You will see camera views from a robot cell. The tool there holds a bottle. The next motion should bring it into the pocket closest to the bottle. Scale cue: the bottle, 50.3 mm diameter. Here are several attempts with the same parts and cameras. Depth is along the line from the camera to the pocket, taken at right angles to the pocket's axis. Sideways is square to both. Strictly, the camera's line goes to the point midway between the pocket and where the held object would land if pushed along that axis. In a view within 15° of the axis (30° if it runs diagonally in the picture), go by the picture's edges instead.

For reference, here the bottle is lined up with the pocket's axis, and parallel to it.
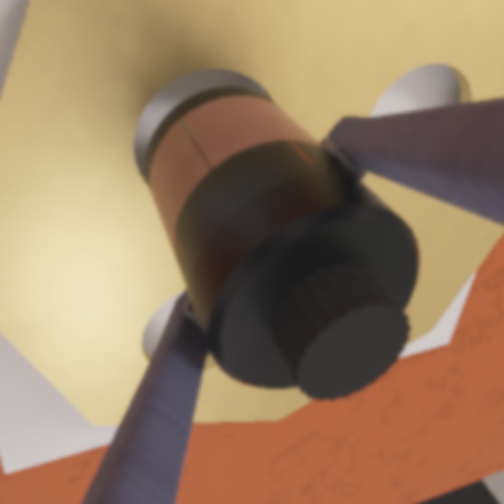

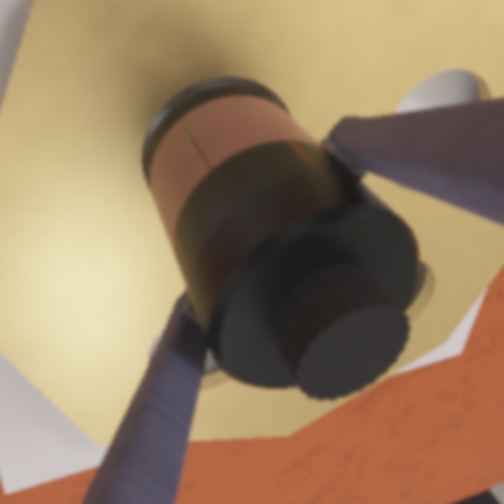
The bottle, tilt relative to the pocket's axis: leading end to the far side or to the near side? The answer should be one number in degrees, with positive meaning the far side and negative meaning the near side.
0
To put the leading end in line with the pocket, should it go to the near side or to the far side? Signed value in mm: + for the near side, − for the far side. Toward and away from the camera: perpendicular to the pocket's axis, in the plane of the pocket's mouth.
0.3
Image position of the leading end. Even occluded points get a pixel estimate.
(220, 157)
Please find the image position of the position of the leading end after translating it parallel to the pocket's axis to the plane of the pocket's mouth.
(220, 156)

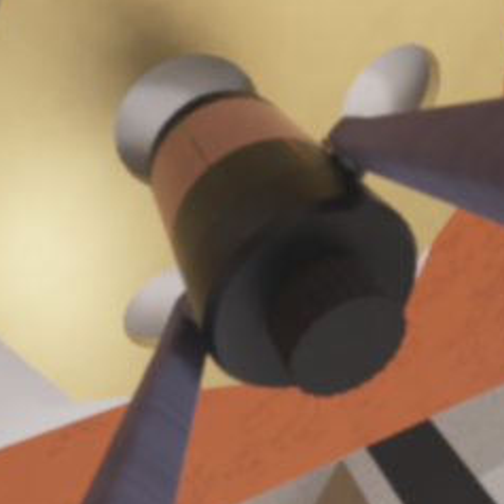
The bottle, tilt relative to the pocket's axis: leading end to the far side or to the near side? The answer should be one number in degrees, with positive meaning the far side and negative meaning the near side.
10
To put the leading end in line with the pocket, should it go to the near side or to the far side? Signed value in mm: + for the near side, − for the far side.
6.8
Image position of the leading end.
(223, 161)
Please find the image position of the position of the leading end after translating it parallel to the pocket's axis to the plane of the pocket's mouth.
(205, 138)

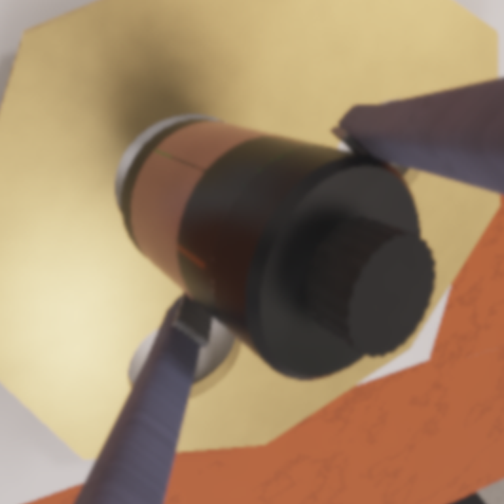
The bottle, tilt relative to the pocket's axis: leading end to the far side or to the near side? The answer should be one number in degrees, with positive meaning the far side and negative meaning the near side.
6
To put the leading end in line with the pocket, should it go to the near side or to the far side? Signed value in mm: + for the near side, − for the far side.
-7.1
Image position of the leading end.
(193, 194)
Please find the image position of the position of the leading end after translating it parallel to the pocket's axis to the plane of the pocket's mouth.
(177, 169)

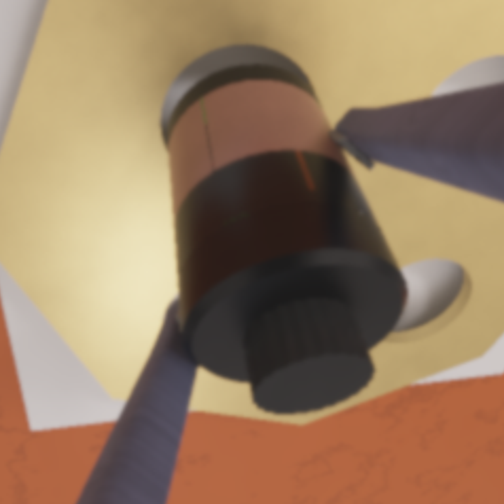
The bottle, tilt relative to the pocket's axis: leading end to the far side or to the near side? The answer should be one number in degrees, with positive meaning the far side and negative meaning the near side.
-11
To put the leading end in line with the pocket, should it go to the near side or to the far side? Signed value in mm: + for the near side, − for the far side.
0.5
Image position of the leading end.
(246, 130)
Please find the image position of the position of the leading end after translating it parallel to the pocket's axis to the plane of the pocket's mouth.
(243, 124)

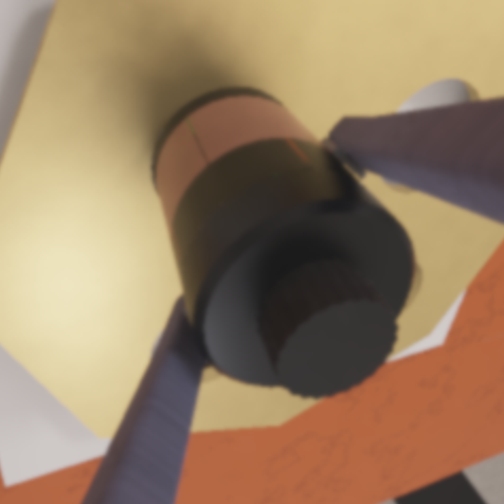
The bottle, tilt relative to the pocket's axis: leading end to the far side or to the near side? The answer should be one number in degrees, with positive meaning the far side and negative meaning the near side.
7
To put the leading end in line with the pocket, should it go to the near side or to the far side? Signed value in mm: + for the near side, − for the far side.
-2.5
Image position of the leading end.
(229, 158)
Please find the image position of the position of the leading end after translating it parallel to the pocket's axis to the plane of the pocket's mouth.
(226, 154)

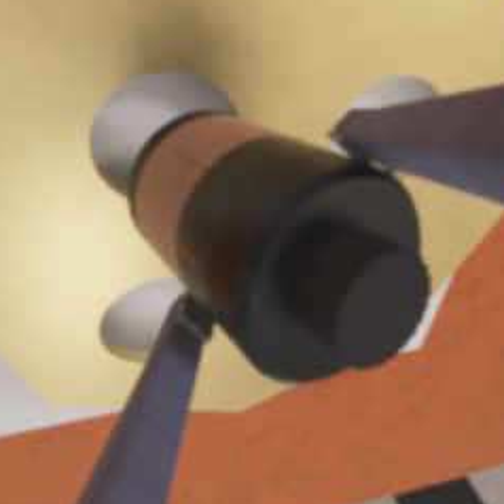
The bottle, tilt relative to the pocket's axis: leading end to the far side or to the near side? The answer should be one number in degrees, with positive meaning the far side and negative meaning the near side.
10
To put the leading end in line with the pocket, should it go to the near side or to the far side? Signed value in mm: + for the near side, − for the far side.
8.1
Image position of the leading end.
(200, 184)
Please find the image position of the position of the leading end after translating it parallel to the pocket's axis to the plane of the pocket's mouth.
(189, 157)

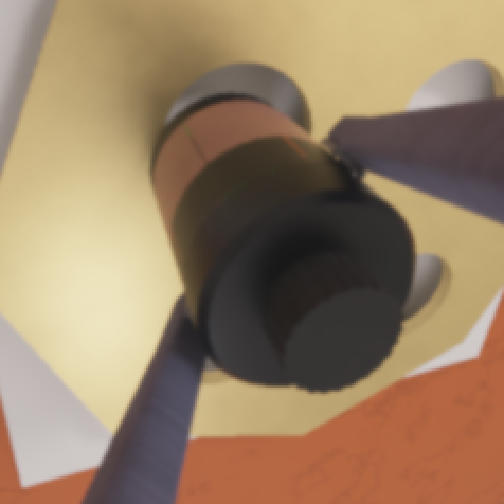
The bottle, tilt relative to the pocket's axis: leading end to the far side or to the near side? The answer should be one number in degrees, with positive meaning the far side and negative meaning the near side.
3
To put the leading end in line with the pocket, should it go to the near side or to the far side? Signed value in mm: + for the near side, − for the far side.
2.3
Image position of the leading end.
(225, 164)
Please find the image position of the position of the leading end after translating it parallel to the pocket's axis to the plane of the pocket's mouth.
(222, 160)
